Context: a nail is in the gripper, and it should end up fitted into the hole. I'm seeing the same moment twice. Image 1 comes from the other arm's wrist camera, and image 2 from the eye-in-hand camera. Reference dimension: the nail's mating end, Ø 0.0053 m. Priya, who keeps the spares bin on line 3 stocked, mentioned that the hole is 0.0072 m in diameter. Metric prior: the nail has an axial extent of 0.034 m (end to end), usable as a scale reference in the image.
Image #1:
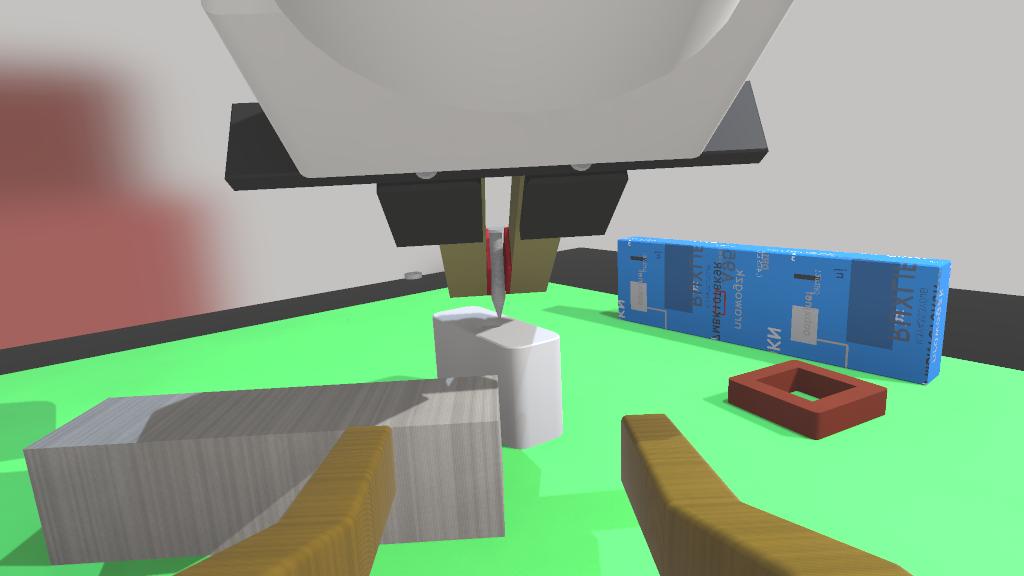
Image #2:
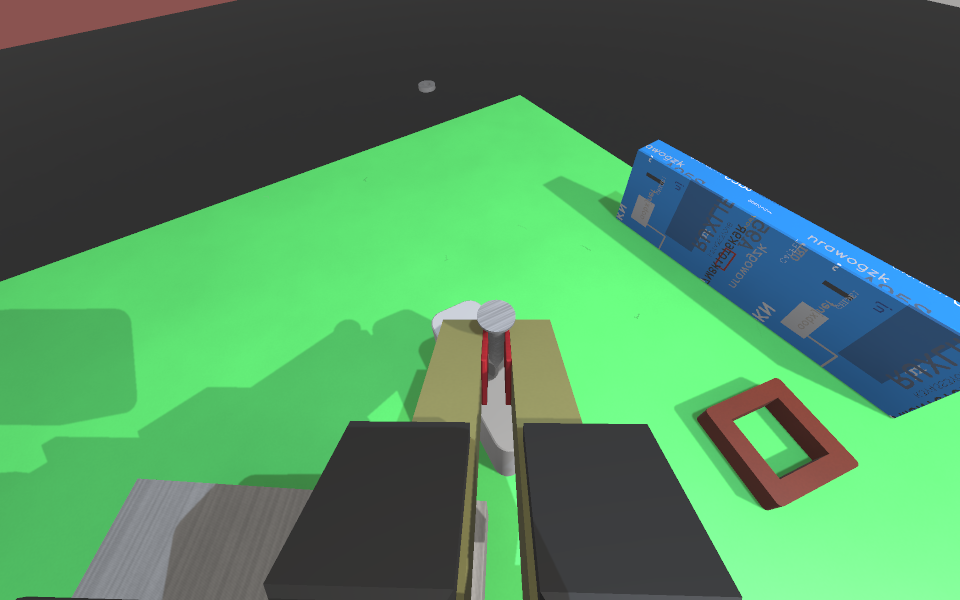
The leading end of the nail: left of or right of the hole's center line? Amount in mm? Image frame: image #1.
Right, 3.8 mm
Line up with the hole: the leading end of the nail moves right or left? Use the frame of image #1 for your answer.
Left
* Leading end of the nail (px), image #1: [499, 318]
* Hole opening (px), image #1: [489, 324]
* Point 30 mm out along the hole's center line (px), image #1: [485, 245]
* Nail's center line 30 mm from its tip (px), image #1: [495, 238]
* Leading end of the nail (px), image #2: [496, 366]
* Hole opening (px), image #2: [486, 369]
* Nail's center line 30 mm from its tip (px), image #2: [496, 322]
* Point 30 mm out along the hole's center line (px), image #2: [484, 326]
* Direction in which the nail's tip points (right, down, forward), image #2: [0.03, 0.60, 0.80]
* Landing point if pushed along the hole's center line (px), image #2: [496, 369]
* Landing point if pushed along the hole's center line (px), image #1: [499, 324]
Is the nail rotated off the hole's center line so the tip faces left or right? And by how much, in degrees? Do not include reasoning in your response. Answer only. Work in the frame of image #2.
0°
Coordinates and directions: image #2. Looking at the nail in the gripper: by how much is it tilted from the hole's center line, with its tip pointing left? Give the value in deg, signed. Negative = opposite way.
0
